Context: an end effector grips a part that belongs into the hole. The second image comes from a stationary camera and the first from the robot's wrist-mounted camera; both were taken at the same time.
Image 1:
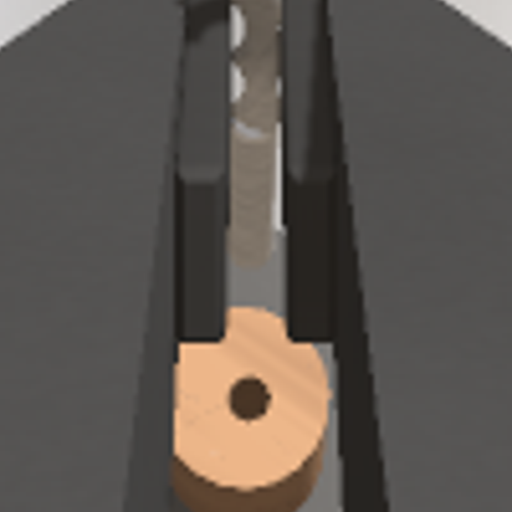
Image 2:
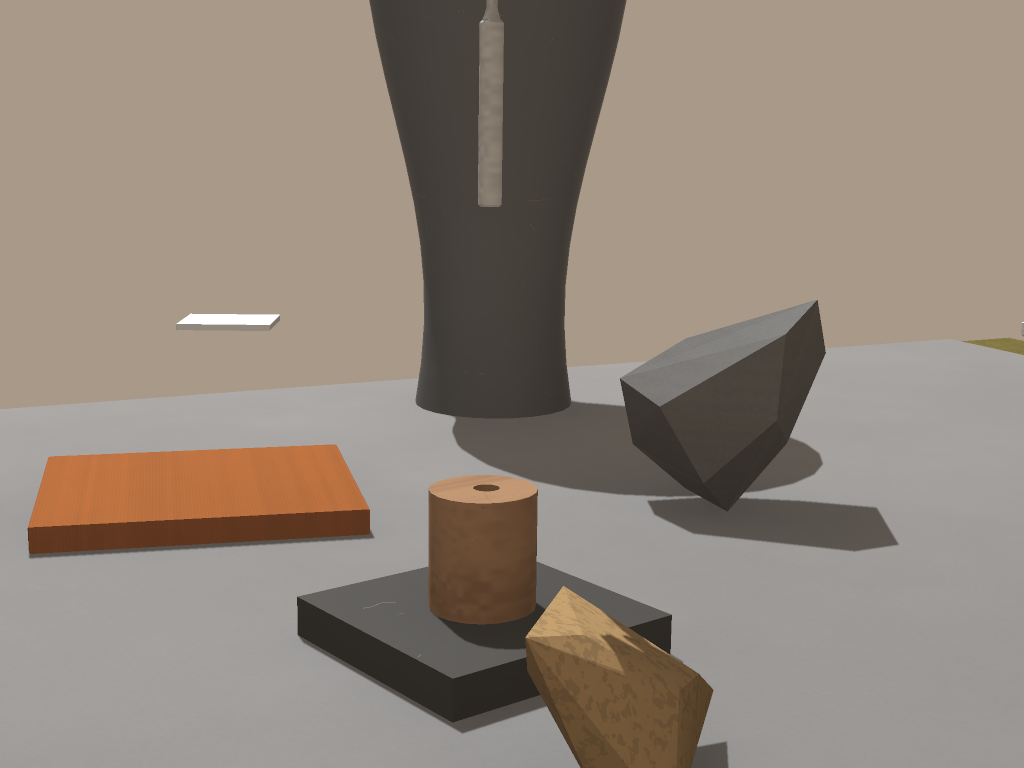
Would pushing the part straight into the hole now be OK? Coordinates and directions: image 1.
Yes. It's lined up and straight, so push it straight in.
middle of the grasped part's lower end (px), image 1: (250, 248)
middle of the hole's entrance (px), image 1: (249, 398)
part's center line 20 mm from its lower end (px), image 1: (252, 148)
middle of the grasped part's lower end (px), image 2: (489, 206)
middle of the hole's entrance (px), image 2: (486, 487)
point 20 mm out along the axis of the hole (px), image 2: (487, 351)
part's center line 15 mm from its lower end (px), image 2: (490, 97)
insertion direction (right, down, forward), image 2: [-0.01, 0.98, 0.19]
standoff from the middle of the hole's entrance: 40.6 mm
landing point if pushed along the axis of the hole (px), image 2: (486, 487)
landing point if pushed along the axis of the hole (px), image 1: (251, 398)
